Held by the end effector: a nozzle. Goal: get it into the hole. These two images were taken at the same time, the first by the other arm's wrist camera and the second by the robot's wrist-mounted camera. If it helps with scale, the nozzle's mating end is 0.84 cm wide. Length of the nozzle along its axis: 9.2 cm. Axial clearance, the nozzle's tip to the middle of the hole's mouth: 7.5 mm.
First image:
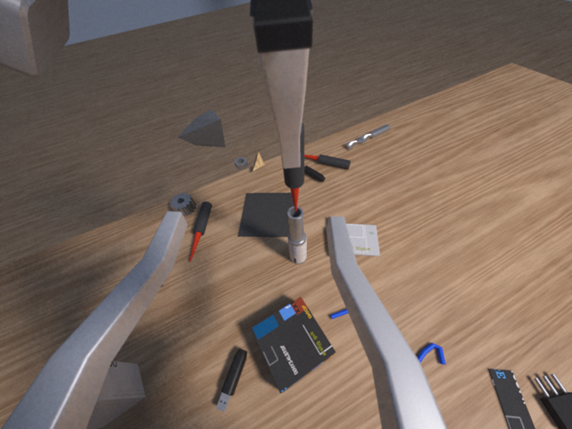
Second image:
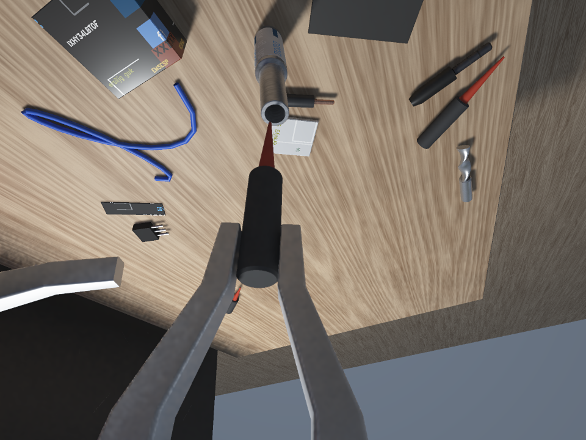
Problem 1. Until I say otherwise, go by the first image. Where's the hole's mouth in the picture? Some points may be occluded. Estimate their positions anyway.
[295, 212]
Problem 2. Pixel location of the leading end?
[295, 210]
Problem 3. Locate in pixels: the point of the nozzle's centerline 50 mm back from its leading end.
[293, 173]
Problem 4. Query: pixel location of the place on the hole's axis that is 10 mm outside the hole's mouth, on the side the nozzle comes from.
[294, 205]
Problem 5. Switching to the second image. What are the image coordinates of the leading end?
[270, 123]
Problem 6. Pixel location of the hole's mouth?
[275, 114]
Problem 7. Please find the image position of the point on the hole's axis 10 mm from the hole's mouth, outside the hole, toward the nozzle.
[276, 124]
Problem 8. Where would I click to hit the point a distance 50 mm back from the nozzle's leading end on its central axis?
[264, 191]
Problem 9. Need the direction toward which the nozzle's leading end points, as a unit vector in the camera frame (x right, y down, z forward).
[-0.02, -0.78, 0.62]
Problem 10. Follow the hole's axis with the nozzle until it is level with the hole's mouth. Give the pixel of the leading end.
[269, 115]
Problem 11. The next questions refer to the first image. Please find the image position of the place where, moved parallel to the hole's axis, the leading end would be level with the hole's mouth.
[296, 215]
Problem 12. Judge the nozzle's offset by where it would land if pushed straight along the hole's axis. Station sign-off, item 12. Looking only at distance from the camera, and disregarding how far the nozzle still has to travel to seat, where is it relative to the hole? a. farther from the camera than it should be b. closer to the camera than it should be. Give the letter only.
b
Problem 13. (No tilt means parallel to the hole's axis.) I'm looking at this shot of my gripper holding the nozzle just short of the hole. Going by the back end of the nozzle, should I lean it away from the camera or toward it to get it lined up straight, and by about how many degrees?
Away from the camera, 5°
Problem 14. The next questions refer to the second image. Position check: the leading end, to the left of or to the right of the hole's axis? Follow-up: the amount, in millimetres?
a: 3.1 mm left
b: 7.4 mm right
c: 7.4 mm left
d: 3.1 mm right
a
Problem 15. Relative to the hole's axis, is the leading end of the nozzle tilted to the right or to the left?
Right
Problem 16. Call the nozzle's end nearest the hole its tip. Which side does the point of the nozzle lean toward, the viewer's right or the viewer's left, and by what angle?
The viewer's right, 5°
